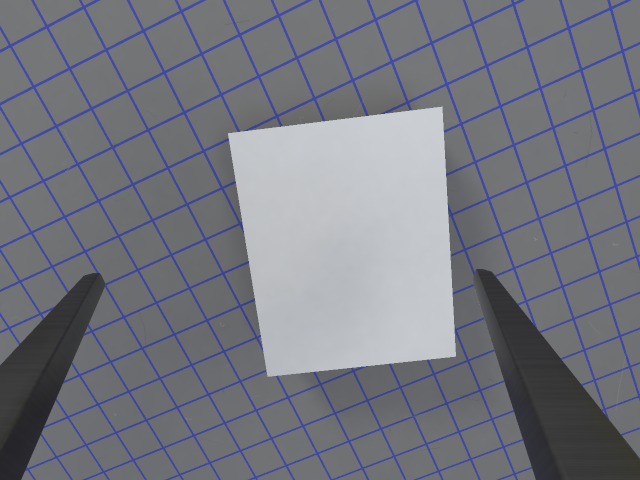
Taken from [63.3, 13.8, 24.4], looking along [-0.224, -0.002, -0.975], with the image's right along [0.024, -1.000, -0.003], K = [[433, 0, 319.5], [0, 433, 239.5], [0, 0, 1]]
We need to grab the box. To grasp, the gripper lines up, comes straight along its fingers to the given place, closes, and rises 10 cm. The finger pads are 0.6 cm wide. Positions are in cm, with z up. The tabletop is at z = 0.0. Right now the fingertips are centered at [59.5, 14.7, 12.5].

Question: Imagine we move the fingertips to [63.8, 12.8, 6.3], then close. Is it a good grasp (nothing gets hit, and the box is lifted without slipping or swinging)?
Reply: No.

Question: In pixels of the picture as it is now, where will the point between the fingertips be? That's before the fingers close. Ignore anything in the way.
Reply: [348, 129]

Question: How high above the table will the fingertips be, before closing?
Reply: 6.3 cm

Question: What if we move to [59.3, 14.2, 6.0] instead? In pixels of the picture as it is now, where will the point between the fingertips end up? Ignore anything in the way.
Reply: [309, 235]

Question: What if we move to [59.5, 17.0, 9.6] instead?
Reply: [227, 250]
